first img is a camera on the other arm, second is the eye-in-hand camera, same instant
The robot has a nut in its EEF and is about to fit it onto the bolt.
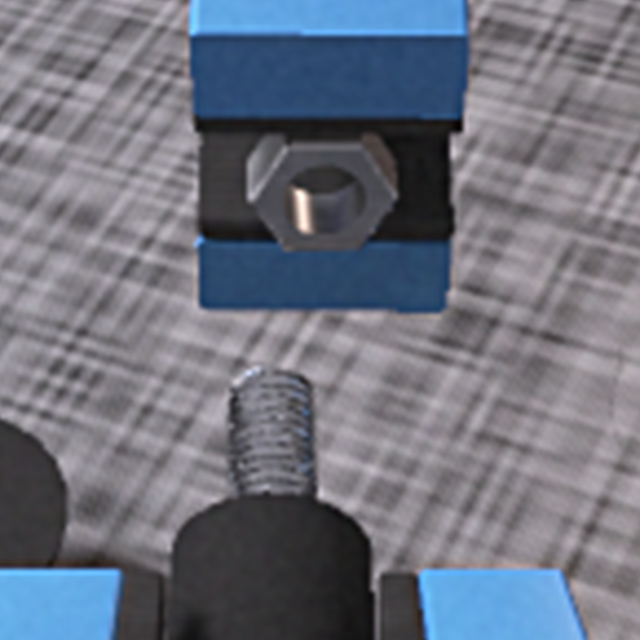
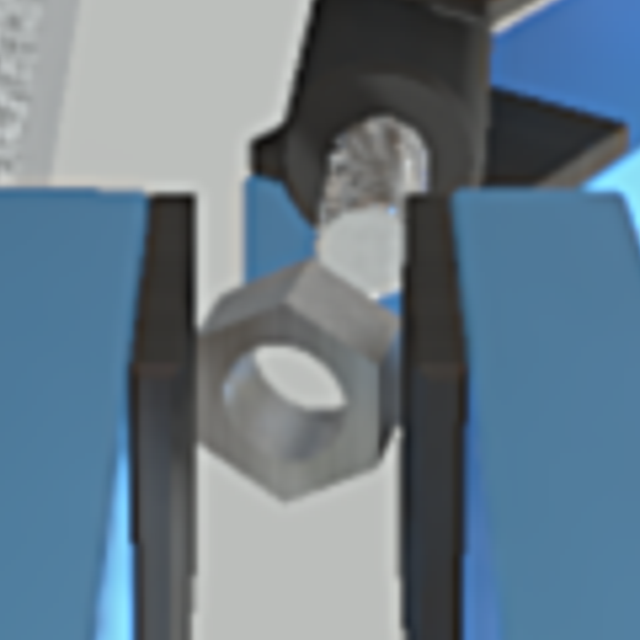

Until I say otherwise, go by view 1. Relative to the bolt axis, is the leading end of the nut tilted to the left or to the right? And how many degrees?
Right, 2°

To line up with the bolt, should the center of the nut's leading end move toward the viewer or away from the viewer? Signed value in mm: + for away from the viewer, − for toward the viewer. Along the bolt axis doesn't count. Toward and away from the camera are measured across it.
-1.5

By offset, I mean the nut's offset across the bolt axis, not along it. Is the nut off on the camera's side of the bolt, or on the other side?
the other side

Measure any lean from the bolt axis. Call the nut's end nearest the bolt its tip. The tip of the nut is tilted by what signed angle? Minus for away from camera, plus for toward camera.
+11°

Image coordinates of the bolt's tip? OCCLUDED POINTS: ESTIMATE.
(271, 392)

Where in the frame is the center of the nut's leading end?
(323, 200)

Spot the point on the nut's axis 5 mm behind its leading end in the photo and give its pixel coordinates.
(320, 161)

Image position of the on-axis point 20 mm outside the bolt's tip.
(271, 178)

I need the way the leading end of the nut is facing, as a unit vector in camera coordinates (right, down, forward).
[0.02, 0.52, -0.85]

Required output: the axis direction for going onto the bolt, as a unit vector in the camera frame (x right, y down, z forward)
[0.00, 0.68, -0.74]

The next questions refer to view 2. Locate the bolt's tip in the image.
(365, 253)

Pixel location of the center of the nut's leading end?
(312, 353)

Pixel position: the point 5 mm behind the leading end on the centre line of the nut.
(284, 403)

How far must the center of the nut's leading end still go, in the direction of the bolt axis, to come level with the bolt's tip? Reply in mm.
19.1 mm

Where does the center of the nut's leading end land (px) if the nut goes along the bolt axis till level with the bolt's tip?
(341, 190)

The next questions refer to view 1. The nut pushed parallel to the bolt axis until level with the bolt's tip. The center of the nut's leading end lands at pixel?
(328, 406)

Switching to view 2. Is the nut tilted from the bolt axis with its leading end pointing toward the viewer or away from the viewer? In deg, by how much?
Toward, 3°
